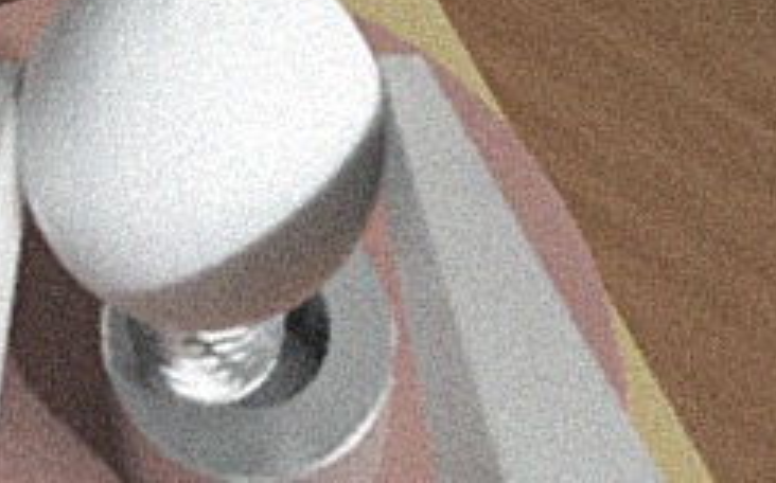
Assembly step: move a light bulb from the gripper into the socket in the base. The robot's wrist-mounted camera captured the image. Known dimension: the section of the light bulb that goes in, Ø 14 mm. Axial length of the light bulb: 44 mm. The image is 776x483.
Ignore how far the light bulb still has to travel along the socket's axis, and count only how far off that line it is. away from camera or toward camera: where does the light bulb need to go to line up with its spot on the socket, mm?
away from camera, 2.3 mm

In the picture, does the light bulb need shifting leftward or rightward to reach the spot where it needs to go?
It needs shifting rightward.

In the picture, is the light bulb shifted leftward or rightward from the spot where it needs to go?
It's shifted leftward.

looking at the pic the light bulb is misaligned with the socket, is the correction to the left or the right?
to the right
